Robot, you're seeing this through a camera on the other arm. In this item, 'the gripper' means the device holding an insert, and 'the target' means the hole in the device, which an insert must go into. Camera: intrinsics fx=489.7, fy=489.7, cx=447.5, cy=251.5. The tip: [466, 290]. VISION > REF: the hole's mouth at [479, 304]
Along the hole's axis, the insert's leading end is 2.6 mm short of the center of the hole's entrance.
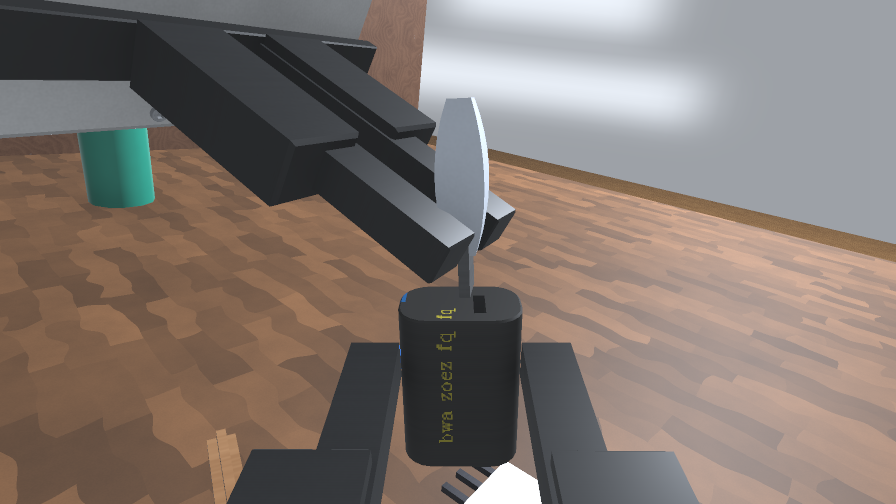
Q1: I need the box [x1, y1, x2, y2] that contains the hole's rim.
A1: [472, 295, 486, 313]
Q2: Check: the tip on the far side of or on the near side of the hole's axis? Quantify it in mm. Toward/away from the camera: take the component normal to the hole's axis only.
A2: 2.4 mm to the far side
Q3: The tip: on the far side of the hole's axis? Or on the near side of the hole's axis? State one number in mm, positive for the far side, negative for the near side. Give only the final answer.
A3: 2.4
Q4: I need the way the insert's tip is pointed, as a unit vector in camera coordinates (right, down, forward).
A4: [0.04, 0.95, 0.30]
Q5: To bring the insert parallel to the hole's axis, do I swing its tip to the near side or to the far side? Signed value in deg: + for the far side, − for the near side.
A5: 3
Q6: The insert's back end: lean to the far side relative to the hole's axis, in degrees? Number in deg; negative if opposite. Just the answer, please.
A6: 3
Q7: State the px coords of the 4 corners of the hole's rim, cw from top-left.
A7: [472, 295], [484, 295], [486, 313], [473, 313]
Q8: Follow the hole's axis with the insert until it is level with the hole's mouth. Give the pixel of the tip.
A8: [466, 299]
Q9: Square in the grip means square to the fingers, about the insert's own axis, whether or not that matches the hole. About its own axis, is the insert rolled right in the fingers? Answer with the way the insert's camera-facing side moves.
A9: Yes
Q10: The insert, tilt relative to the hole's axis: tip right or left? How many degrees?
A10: 2° right
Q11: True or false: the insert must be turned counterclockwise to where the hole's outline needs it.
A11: True
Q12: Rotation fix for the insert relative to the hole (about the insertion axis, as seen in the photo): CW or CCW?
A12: CCW
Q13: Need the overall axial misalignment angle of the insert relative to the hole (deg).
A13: 3
